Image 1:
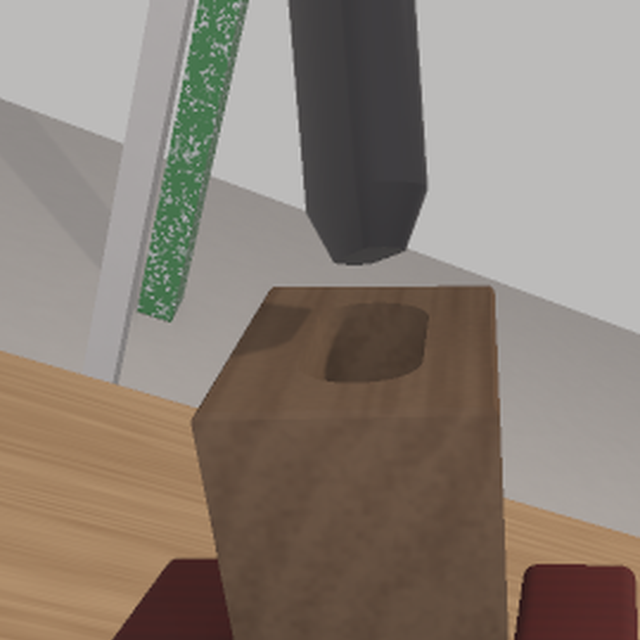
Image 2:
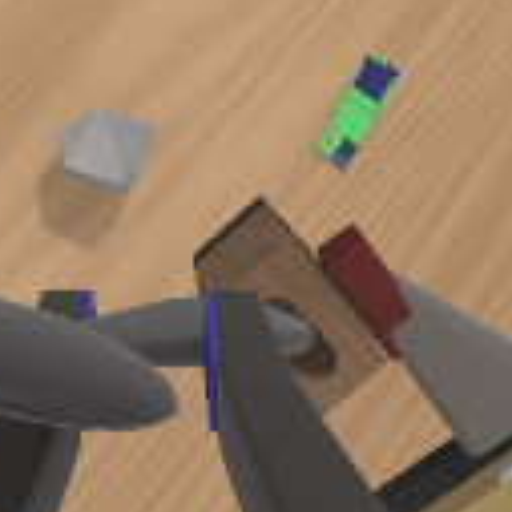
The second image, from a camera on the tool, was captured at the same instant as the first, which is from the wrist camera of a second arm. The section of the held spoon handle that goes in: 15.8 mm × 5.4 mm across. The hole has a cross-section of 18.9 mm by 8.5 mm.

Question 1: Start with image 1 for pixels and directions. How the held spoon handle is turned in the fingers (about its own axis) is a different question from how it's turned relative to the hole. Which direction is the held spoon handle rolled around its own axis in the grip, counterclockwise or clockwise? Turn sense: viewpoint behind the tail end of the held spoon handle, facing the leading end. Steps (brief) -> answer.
Across its leading end, its midline runs from [348, 255] to [388, 257]
Square in the fingers, that would run from [352, 254] to [384, 258]
So it's rolled about 22° clockwise
Answer: clockwise

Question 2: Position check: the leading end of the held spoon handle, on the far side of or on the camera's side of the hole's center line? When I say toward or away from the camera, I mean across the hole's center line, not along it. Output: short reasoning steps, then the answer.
Image 1: leading end at [368, 256], hole at [367, 338]
Image 2: leading end at [275, 323], hole at [295, 340]
Let g be the gap along the axis, d the offset away from image 1's camera, and s the offset to the right in image 1
s ≈ 0.7 mm
In image 1 it looks 6.1 mm out along the axis: 0.95 g + 0.3 d = 6.1
In image 2 it looks -4.0 mm out along the axis: 0.32 g - 0.83 d - 0.46 s = -4.0
Solving: g = 4.5 mm, d = 6.2 mm
Answer: far side

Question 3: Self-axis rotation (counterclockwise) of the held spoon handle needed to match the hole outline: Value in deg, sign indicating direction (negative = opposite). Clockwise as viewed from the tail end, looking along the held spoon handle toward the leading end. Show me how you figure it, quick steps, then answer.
Across its leading end, its midline runs from [348, 255] to [388, 257]
Matched to the hole, that would run from [346, 256] to [390, 256]
So it's rolled about 27° counterclockwise
Answer: -27

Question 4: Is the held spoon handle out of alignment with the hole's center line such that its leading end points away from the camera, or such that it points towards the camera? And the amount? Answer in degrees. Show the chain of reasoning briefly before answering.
If it were straight, the held spoon handle would be seen about 76° from end-on
It's seen about 98° from end-on
Its tail end leans 98 - 76 = 22° away from the camera, so its leading end points towards the camera
Answer: 22° towards
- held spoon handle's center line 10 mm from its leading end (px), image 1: [358, 119]
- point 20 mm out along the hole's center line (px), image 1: [336, 35]
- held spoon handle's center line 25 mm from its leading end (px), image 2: [247, 327]
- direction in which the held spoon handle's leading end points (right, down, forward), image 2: [0.26, 0.03, 0.96]
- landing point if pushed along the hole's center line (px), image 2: [272, 316]
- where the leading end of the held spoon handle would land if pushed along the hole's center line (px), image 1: [374, 314]

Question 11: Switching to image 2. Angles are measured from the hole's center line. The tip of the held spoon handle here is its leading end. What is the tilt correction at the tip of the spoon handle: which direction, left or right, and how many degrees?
Left, 9°
